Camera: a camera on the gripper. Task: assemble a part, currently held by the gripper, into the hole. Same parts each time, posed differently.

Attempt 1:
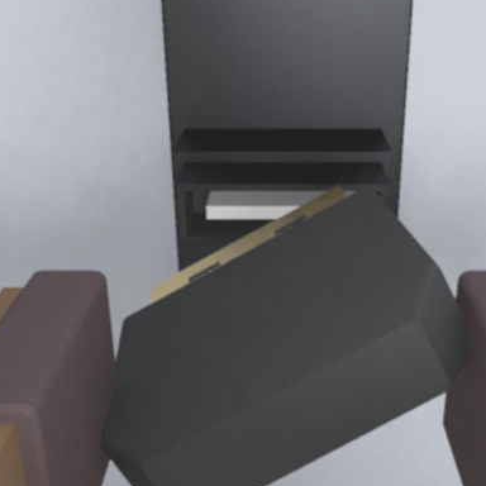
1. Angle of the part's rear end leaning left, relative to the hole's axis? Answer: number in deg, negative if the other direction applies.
-7.0
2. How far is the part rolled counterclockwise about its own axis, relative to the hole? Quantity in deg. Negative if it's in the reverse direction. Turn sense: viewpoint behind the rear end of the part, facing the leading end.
27.7
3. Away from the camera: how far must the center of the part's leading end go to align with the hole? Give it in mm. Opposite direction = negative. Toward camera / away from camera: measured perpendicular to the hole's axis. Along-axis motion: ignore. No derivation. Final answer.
-1.8
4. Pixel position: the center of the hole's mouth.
(282, 214)

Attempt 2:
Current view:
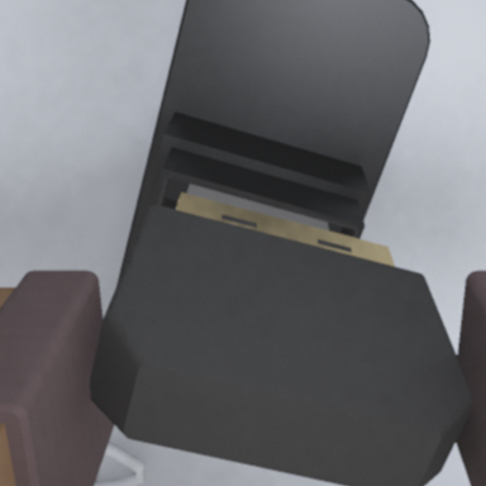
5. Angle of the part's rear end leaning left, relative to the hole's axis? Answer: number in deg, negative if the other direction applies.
0.0
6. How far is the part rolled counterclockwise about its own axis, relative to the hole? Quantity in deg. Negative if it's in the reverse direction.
1.0
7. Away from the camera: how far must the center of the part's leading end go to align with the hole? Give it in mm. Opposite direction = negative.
3.6
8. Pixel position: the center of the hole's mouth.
(256, 225)

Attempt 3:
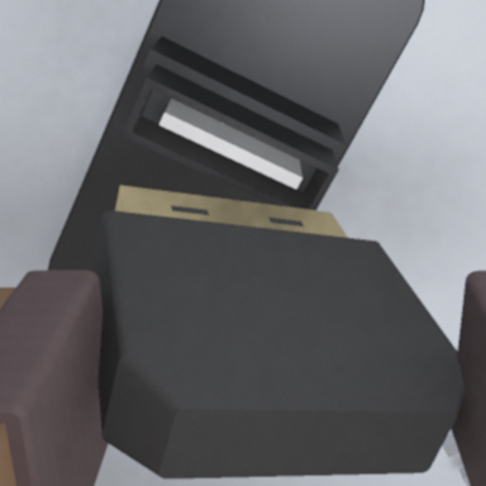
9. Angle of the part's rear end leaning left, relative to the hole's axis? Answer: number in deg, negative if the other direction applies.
-14.8
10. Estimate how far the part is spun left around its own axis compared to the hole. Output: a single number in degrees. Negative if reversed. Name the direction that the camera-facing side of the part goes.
11.6
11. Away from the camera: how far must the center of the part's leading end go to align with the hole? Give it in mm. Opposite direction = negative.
-4.9
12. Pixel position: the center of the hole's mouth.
(232, 153)

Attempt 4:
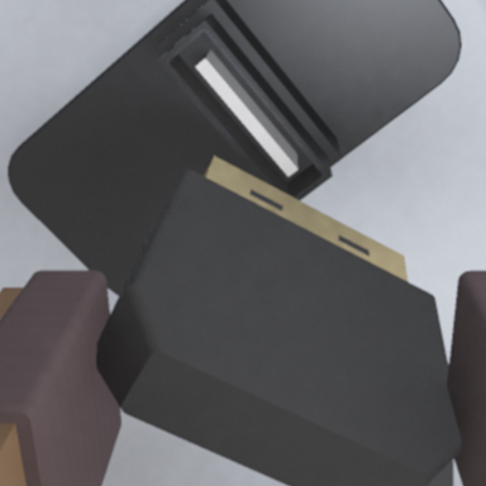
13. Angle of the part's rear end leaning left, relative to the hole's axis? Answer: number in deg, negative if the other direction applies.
4.0
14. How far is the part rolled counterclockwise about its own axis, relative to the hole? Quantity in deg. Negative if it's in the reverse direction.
22.3
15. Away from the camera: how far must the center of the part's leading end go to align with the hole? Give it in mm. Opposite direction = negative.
-9.7
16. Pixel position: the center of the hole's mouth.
(248, 120)
